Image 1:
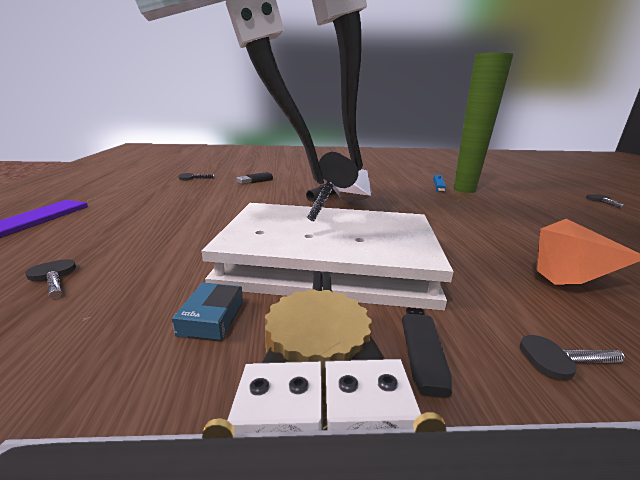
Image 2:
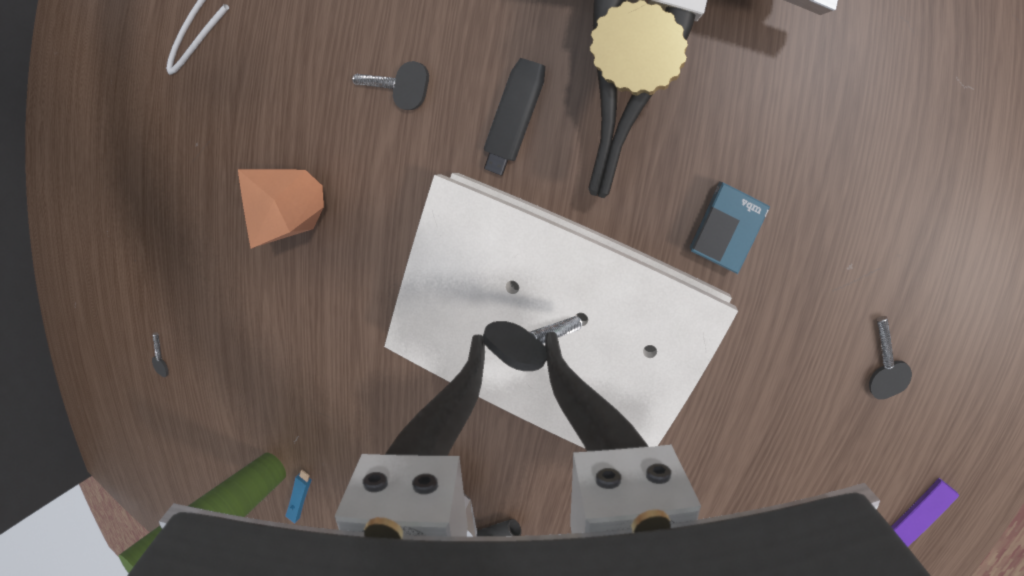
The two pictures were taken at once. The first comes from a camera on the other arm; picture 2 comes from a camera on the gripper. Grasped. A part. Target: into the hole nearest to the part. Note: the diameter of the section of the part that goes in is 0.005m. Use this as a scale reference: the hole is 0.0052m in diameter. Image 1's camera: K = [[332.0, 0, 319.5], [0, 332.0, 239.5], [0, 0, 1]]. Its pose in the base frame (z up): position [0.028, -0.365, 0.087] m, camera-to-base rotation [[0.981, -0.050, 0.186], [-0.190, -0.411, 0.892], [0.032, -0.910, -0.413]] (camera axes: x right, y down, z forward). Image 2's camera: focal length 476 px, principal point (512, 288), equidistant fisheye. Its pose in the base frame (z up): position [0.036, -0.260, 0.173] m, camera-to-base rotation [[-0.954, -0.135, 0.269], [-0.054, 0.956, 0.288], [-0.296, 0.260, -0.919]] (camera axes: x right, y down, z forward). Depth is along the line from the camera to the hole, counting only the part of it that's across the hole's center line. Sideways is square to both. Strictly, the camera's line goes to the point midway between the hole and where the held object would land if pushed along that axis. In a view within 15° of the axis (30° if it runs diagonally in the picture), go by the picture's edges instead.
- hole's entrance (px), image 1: (309, 236)
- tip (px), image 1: (310, 219)
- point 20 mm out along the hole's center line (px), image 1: (309, 201)
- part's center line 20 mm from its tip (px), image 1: (329, 186)
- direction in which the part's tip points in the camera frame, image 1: [-0.49, 0.83, 0.27]
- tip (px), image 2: (576, 323)
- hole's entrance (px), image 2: (581, 319)
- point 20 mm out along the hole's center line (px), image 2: (570, 339)
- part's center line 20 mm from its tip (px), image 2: (536, 337)
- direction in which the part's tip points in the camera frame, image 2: [0.71, -0.17, 0.69]
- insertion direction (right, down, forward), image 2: [0.30, -0.26, 0.92]
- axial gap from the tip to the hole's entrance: 11 mm
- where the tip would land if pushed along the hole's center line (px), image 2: (581, 313)
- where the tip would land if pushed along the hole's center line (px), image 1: (309, 237)
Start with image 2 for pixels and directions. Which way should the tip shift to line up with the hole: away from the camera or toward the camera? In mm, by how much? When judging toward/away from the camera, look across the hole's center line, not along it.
2 mm away
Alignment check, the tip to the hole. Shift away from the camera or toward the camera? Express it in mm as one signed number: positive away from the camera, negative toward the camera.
2
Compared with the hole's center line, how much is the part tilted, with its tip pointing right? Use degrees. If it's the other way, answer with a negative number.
26.0
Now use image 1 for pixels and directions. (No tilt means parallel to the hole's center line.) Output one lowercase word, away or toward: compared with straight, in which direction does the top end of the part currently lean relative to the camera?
away
